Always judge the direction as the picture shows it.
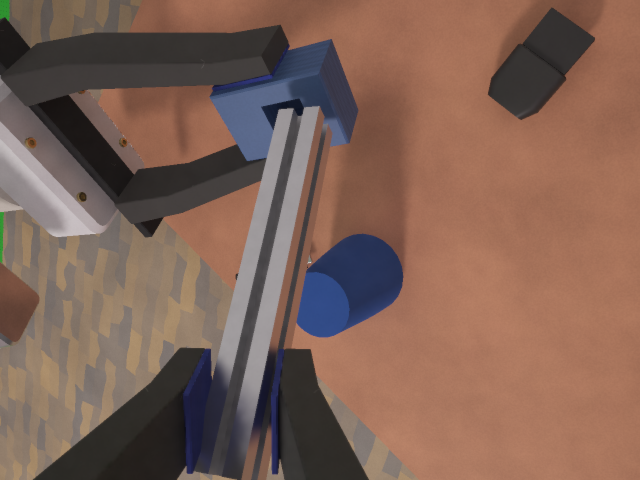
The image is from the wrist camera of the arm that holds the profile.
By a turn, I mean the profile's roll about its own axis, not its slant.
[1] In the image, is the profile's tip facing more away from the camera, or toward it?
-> away

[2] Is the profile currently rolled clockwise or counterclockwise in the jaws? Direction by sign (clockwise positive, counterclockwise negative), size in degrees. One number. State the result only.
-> -19.2

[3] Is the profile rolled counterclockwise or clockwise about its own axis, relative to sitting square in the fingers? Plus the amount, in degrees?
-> 19.2° counterclockwise
